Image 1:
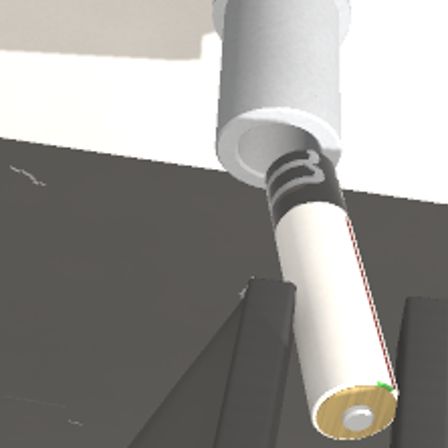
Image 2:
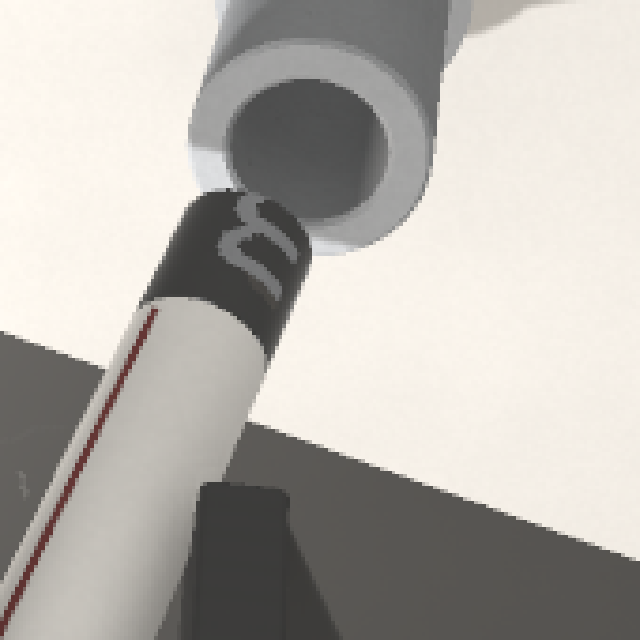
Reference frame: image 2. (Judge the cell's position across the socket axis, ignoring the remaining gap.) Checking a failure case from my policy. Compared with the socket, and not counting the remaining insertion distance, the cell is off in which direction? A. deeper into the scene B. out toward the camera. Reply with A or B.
A

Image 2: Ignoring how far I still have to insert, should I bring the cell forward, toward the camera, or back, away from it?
I should bring it forward.

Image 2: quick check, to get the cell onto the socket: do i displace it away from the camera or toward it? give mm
toward the camera, 3.9 mm

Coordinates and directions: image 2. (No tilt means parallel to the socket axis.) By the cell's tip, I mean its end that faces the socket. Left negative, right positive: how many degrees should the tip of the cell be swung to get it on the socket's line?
-8°

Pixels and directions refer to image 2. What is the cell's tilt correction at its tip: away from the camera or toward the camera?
The tip needs 14° away from the camera.

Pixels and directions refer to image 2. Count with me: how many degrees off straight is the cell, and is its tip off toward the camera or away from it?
14 degrees, toward the camera.

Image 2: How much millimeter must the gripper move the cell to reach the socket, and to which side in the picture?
3.1 mm to the right
